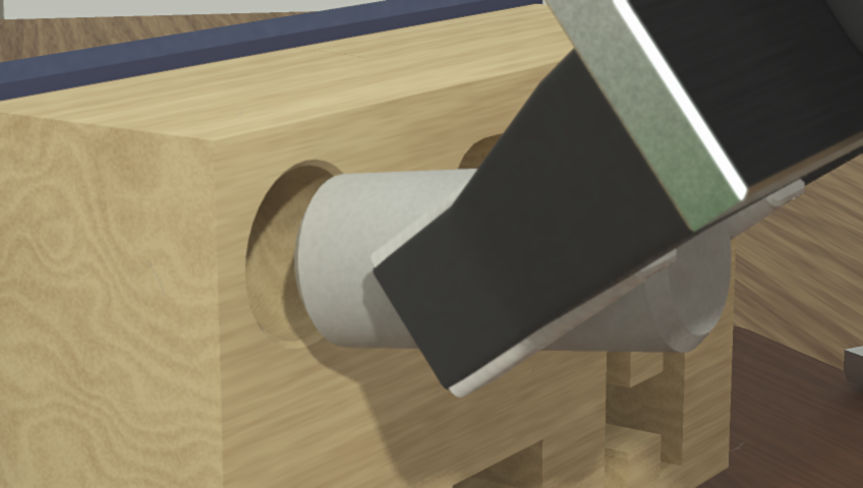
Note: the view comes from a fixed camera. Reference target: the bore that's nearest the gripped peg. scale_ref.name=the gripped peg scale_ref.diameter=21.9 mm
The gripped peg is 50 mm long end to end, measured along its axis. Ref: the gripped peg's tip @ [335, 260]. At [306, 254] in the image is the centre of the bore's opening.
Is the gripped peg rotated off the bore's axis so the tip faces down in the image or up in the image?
Down
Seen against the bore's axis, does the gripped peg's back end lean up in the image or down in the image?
Up
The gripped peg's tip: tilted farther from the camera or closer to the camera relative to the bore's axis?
Closer
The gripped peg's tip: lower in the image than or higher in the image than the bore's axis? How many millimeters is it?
Lower, 0.2 mm
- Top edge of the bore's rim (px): [321, 166]
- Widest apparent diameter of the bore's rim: 177 px
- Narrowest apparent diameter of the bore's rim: 107 px
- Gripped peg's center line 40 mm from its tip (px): [620, 257]
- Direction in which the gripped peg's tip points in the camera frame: [-0.85, 0.01, 0.52]
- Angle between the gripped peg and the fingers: 30 degrees
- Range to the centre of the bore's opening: 25.9 cm
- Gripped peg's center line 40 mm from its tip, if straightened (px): [611, 307]
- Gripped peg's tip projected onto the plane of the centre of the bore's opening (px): [306, 256]
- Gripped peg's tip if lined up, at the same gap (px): [335, 259]
